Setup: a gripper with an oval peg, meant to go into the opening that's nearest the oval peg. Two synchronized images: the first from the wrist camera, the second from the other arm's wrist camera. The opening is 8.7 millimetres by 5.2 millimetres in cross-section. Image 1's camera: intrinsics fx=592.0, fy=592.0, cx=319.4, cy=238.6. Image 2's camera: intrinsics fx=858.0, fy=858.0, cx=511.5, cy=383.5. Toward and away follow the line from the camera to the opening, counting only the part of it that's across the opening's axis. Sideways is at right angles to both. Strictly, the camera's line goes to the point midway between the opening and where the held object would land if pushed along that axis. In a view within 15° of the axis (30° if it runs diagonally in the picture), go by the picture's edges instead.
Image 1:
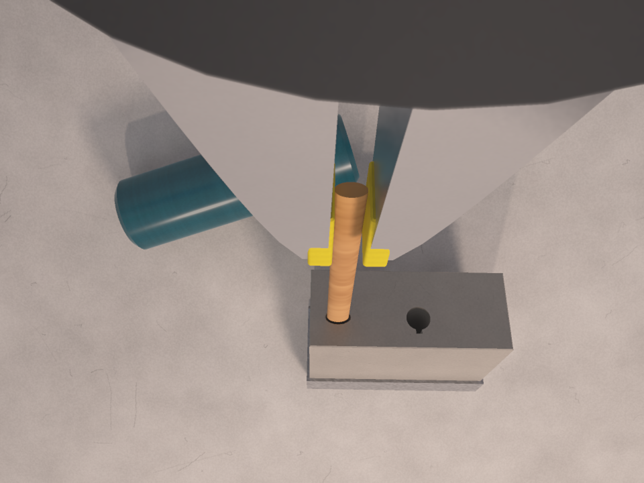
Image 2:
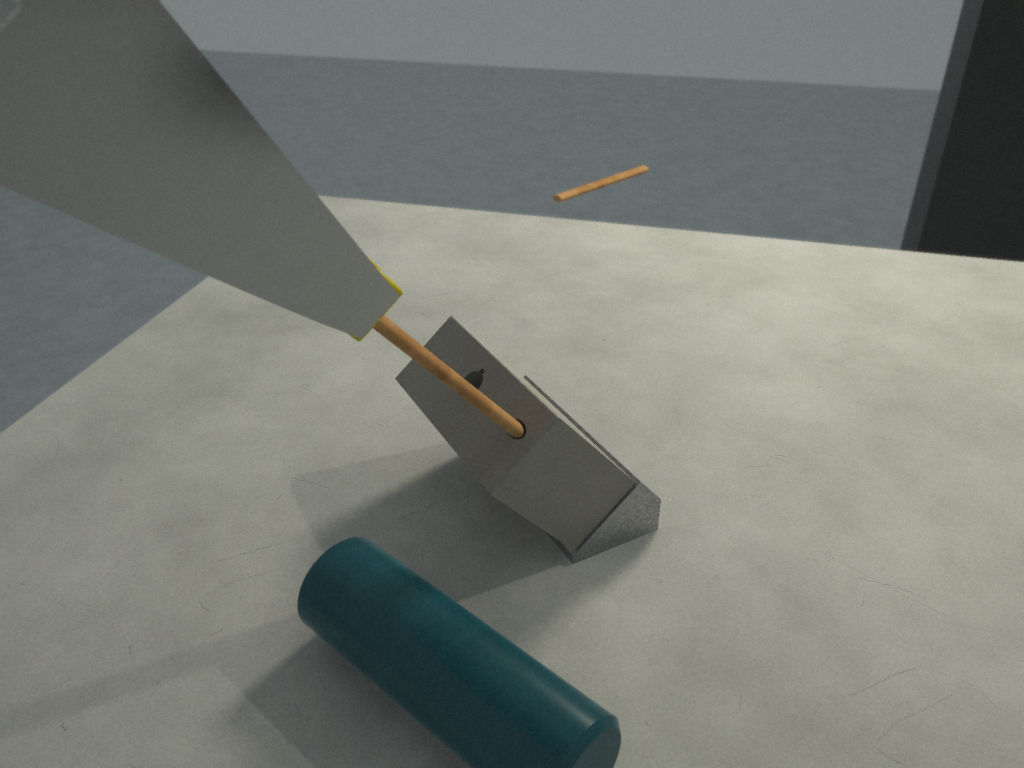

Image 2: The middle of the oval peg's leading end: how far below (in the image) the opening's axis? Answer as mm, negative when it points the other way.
0.2
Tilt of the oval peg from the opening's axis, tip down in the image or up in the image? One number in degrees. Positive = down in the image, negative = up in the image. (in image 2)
0
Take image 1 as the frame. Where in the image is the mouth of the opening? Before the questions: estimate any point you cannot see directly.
[338, 316]
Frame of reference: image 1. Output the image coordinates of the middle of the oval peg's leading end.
[337, 316]
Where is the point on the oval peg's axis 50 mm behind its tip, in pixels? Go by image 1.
[344, 255]
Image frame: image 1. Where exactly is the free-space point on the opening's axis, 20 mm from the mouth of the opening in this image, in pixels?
[340, 296]
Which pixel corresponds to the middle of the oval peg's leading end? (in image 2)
[515, 428]
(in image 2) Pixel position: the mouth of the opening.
[515, 428]
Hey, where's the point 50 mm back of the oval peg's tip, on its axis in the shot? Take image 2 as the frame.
[400, 339]
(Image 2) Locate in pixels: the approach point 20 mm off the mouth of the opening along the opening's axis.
[474, 395]
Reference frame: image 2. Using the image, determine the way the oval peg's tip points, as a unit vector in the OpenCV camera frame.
[0.57, 0.48, 0.67]
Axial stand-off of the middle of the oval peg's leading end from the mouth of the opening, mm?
0.2 mm
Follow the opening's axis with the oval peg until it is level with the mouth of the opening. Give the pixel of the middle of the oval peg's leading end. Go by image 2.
[515, 429]
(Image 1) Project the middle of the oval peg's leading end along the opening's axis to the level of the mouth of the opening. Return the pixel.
[337, 316]
